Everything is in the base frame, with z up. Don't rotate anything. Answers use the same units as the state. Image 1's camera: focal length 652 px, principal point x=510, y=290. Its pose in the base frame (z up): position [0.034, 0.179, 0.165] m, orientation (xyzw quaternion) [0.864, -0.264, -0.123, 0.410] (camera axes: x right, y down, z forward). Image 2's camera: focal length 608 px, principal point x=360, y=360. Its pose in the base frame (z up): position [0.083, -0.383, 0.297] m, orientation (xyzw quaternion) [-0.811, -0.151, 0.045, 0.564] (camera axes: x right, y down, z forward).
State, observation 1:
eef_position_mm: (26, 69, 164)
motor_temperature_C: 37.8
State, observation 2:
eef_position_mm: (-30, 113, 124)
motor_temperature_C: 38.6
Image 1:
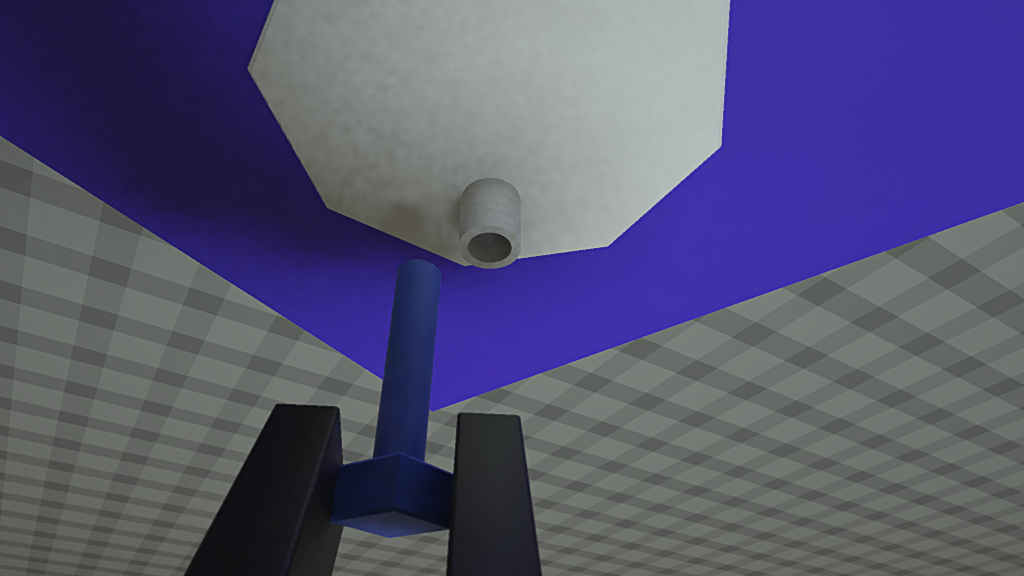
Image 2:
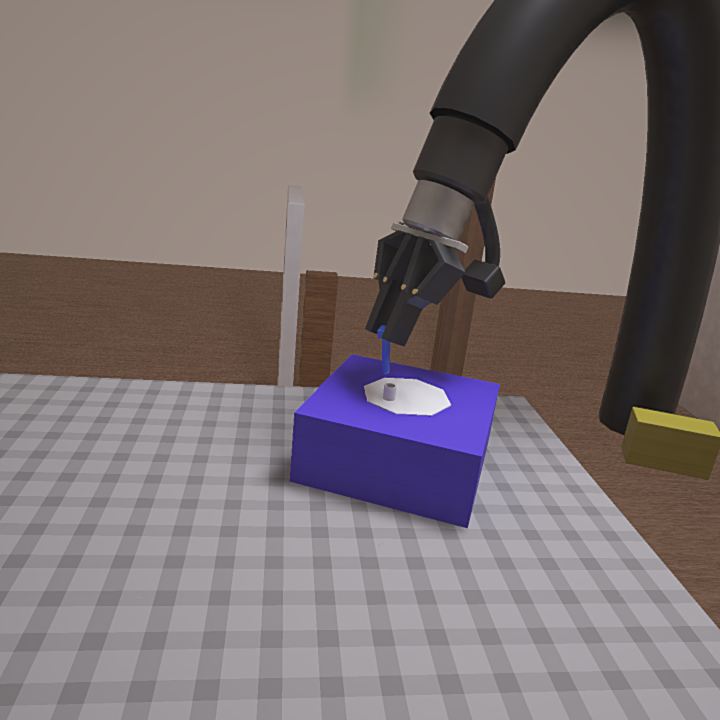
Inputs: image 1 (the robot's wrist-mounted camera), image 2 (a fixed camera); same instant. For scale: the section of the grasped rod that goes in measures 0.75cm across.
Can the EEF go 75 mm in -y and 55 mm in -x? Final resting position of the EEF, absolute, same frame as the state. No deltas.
(-85, 38, 124)
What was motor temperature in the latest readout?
38.6 C
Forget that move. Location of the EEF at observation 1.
(26, 69, 164)
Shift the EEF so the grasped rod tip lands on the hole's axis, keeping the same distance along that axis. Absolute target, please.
(-22, 104, 124)
